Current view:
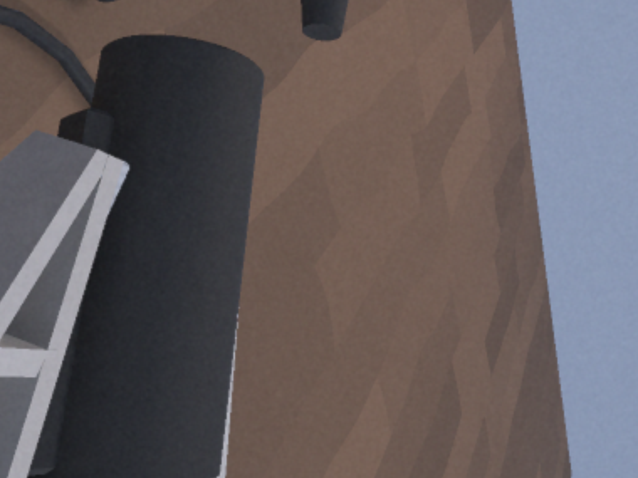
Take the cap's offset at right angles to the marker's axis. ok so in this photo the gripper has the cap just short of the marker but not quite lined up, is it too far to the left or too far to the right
too far to the left
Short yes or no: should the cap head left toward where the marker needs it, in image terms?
No
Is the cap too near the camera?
No
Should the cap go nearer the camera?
Yes
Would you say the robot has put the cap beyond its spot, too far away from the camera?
Yes
